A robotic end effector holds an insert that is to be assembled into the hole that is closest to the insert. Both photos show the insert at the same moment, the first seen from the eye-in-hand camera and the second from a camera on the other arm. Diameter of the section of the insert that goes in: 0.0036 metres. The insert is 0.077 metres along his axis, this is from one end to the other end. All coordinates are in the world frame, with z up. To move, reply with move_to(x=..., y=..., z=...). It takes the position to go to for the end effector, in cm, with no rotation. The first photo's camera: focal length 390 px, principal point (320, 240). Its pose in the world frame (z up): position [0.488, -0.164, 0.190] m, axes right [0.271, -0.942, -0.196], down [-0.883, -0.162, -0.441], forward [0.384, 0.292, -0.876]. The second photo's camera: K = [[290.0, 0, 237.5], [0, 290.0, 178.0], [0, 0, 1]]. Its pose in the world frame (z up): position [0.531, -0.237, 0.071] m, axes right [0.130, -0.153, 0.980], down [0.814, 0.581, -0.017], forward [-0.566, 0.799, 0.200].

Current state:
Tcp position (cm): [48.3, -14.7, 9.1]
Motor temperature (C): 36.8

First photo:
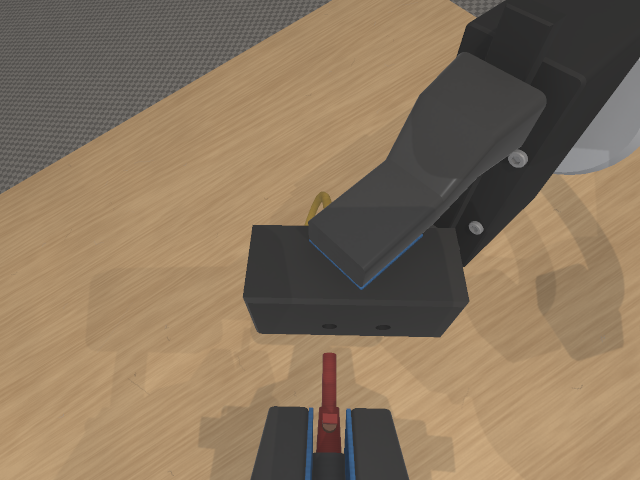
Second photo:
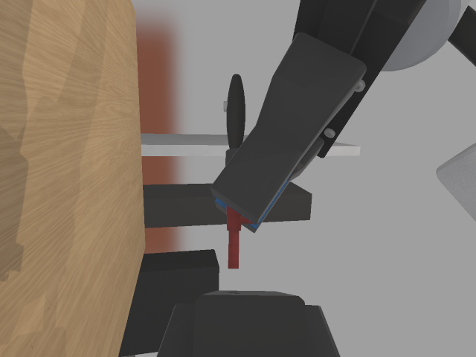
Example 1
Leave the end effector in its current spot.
move_to(x=48.3, y=-14.7, z=9.1)
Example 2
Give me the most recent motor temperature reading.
36.8 C
